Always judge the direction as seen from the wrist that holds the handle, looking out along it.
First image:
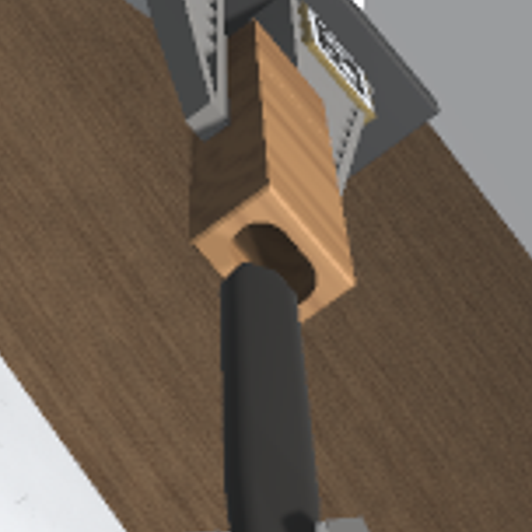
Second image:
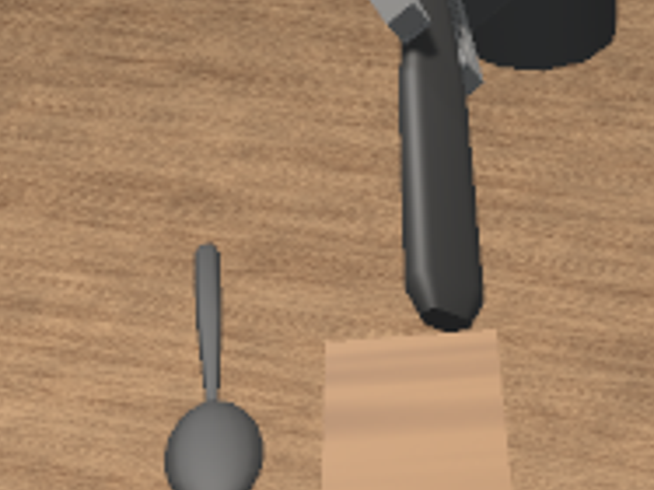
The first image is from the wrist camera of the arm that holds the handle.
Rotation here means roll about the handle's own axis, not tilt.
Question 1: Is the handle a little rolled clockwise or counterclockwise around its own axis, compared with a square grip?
clockwise
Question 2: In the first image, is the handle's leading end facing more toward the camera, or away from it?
away
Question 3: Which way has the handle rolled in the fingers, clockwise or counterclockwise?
clockwise
